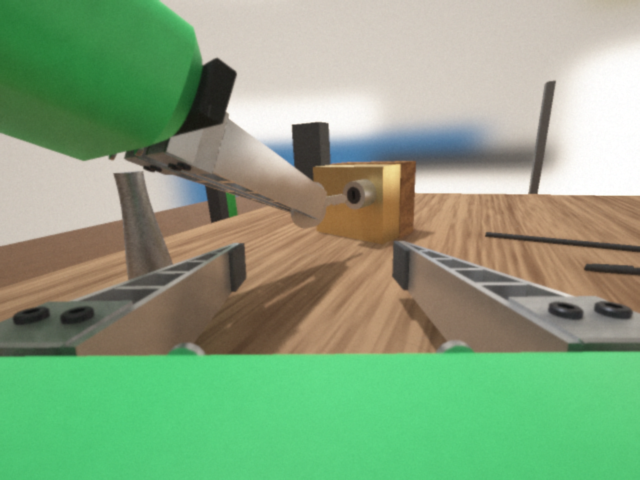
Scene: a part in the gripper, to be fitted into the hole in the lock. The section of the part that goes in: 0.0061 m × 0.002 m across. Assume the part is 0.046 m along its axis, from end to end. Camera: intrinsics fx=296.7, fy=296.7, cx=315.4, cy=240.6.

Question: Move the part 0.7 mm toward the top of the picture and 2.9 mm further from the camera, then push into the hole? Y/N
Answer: Yes. It's already straight, so go ahead.
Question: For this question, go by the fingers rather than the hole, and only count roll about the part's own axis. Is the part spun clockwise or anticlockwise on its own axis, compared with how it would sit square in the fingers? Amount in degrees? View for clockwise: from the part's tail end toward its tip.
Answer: Hard to tell from this view: probably between 6.0 degrees clockwise and 27.0 degrees anticlockwise. A closer look or another angle would help.
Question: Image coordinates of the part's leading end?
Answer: [345, 198]
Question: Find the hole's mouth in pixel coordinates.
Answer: [353, 195]
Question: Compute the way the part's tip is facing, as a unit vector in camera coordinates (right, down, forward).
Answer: [0.70, -0.21, 0.68]
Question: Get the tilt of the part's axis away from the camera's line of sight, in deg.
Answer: 40.0
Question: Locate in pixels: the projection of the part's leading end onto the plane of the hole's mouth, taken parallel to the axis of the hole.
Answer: [357, 195]
